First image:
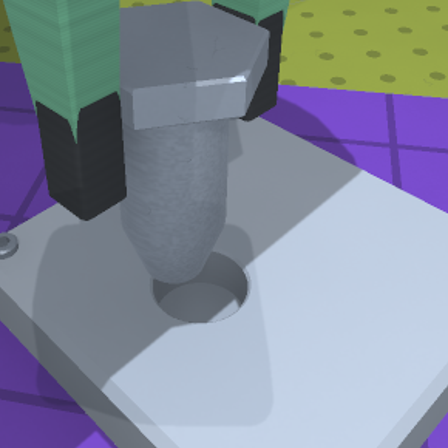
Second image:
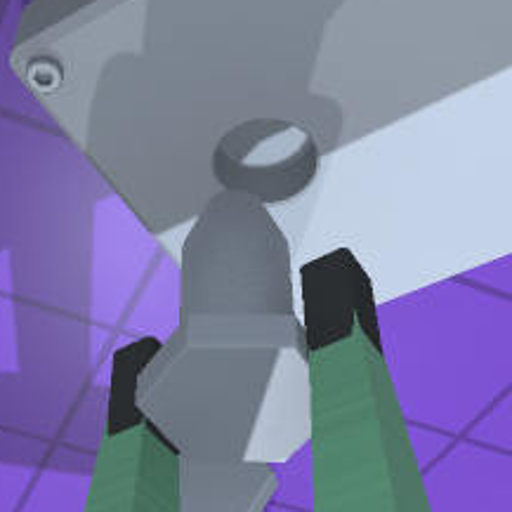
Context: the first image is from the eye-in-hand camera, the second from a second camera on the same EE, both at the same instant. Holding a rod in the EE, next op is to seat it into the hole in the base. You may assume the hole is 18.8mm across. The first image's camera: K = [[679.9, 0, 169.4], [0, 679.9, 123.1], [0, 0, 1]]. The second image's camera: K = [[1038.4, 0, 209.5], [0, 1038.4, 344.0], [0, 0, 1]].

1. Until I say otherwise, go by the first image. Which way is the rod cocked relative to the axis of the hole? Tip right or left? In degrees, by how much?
left, 1°

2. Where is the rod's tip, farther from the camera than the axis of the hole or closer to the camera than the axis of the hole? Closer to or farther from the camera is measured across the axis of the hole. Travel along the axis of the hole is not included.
closer

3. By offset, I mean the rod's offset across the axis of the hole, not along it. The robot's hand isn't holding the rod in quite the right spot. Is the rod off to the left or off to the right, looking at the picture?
It's off to the left.

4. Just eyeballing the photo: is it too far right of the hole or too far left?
It's too far left.

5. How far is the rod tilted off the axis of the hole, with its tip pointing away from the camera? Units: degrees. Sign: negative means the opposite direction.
-1
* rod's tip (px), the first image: [174, 261]
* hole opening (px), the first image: [200, 282]
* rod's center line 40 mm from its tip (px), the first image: [170, 69]
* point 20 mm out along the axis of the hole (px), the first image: [199, 205]
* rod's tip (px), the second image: [234, 214]
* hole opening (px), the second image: [265, 164]
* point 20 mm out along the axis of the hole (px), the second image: [267, 237]
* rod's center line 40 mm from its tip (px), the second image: [238, 382]
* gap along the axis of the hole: 10 mm
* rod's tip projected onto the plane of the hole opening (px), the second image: [234, 177]
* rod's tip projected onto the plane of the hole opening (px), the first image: [175, 299]
